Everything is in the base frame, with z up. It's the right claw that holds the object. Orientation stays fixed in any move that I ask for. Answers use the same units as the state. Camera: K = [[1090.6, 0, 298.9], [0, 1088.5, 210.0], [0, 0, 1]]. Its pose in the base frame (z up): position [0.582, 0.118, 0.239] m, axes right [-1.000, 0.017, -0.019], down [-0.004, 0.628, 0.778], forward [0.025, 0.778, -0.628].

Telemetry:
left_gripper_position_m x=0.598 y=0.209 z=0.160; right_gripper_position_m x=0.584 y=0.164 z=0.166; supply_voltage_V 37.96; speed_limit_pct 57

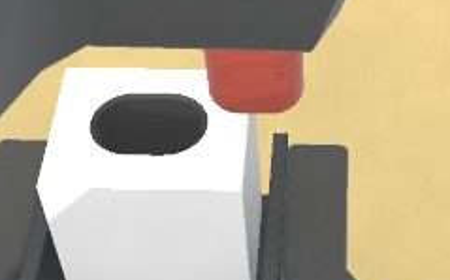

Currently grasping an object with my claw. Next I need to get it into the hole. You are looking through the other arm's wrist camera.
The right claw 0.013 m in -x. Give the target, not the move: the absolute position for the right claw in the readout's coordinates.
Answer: x=0.571 y=0.164 z=0.166
